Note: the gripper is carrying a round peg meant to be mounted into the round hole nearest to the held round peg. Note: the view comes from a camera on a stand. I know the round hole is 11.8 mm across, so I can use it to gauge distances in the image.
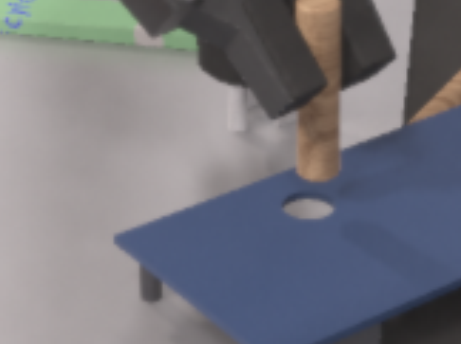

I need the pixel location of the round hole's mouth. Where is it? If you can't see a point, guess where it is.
(308, 205)

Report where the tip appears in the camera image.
(318, 172)

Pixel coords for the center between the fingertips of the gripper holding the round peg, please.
(334, 88)

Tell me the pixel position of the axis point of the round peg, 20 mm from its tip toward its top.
(318, 91)

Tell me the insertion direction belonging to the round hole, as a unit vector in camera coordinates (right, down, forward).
[0.00, 0.82, 0.57]

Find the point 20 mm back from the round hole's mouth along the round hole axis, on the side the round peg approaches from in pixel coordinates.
(310, 125)

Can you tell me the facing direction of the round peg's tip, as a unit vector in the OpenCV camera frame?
[0.03, 0.81, 0.58]

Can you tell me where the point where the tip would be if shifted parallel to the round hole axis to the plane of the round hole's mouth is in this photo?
(317, 204)
